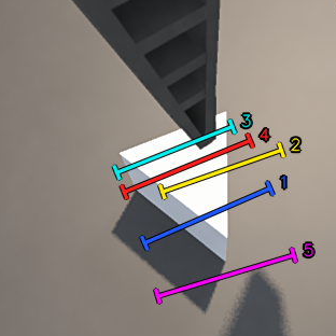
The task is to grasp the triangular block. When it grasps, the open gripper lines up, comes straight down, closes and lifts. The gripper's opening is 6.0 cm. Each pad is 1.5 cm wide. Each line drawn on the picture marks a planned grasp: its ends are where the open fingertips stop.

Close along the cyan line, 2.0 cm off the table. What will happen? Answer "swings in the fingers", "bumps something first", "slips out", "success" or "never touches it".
success
